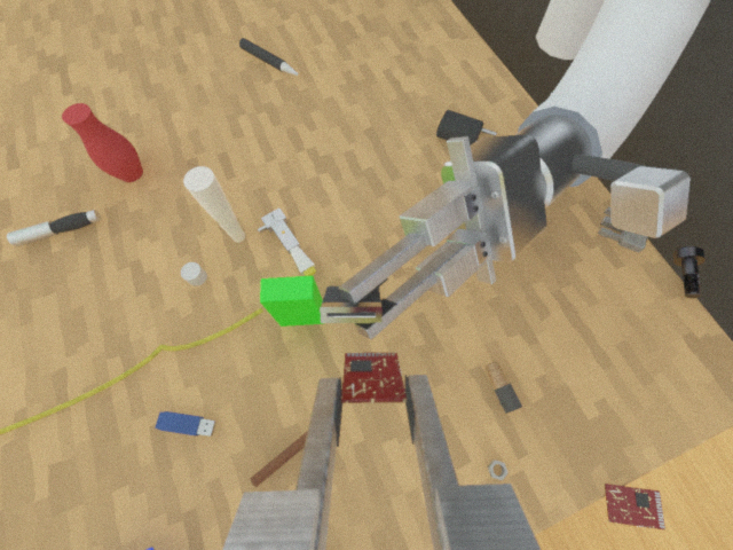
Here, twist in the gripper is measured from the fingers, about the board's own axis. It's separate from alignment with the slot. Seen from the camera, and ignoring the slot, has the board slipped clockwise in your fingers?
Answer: Yes
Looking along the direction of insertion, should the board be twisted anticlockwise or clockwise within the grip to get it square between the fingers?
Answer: anticlockwise
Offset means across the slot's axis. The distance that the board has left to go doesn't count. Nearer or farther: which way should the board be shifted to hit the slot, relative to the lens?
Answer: Nearer
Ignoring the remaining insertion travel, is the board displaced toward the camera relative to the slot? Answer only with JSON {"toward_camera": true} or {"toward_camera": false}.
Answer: {"toward_camera": false}
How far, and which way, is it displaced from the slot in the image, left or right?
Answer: 11 mm right
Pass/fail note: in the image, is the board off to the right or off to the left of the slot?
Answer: Off to the right
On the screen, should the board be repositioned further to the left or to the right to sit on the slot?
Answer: It should be repositioned further to the left.
